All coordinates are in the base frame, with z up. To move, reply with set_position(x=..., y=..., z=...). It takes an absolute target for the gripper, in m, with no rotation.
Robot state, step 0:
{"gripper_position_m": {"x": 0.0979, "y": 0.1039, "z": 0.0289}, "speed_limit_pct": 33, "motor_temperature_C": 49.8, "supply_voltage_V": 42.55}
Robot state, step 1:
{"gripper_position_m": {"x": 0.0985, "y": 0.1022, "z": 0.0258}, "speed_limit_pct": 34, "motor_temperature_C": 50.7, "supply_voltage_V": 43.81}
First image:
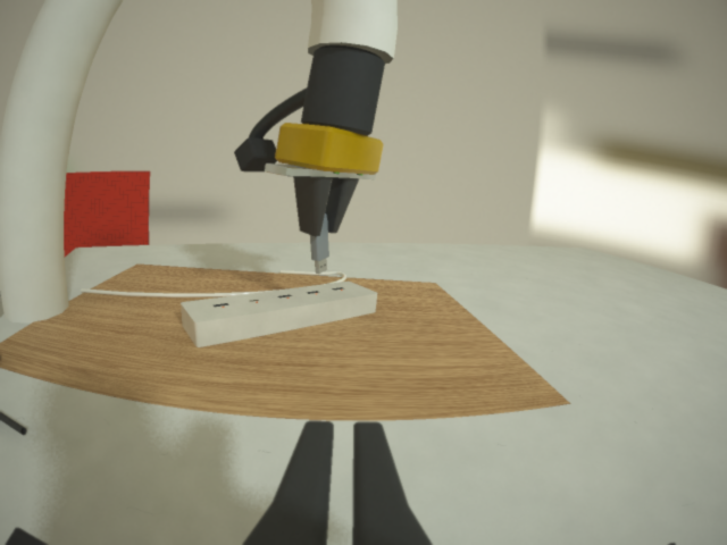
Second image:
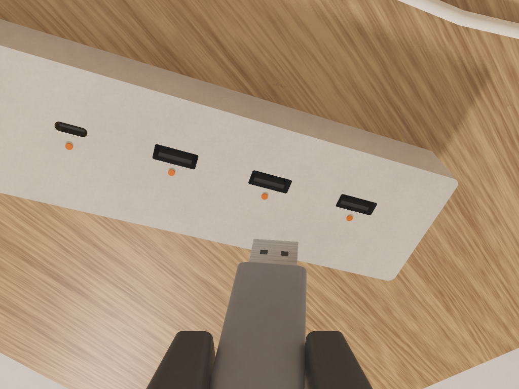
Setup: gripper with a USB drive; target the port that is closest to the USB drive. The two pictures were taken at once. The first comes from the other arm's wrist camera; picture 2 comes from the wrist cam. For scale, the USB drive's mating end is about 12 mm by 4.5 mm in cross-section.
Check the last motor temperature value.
50.7 C

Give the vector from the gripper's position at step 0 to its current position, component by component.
{"x": 0.0006, "y": -0.0017, "z": -0.0031}

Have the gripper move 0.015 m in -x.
set_position(x=0.0835, y=0.1022, z=0.0258)
